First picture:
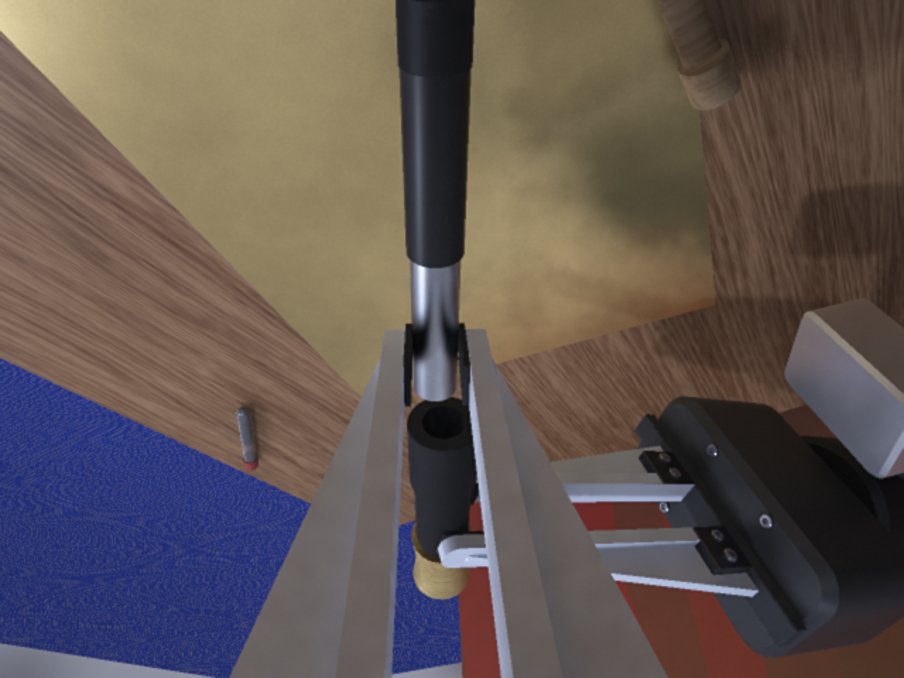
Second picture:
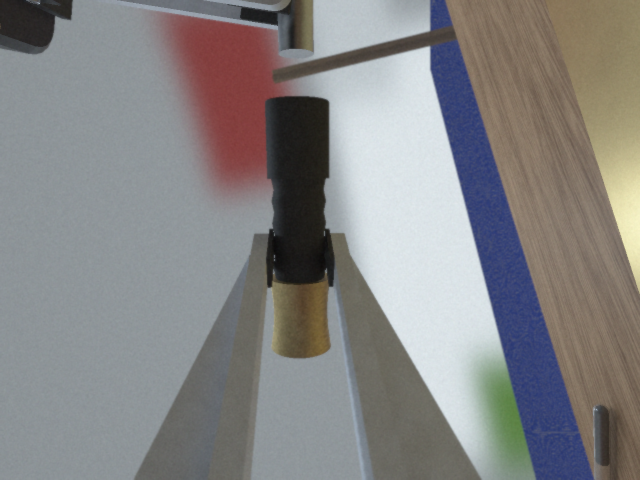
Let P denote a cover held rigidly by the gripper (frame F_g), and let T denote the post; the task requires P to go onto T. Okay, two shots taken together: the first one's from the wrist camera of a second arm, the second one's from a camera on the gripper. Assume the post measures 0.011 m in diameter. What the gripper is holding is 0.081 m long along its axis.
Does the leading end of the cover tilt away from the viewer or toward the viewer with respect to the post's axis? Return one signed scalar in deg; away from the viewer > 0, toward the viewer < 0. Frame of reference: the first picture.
0

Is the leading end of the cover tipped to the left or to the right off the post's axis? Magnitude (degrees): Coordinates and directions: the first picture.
0°

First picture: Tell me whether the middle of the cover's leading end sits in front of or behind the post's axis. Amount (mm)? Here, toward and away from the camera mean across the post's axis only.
0.6 mm behind

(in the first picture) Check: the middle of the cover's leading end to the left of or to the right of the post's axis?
right

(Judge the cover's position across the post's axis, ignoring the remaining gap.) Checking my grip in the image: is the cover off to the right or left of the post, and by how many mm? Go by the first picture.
Right, 2.3 mm
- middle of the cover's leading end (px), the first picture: [443, 421]
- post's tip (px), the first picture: [435, 385]
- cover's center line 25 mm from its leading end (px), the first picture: [442, 477]
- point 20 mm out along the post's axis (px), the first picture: [435, 436]
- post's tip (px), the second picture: [296, 53]
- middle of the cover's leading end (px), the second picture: [297, 101]
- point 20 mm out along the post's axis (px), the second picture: [297, 120]
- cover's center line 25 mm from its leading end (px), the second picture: [298, 182]
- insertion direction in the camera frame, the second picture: [-0.01, -0.99, -0.16]
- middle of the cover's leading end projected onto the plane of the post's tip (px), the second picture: [296, 51]
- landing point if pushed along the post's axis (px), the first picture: [444, 383]

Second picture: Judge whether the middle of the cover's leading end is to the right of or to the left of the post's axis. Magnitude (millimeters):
0.0 mm
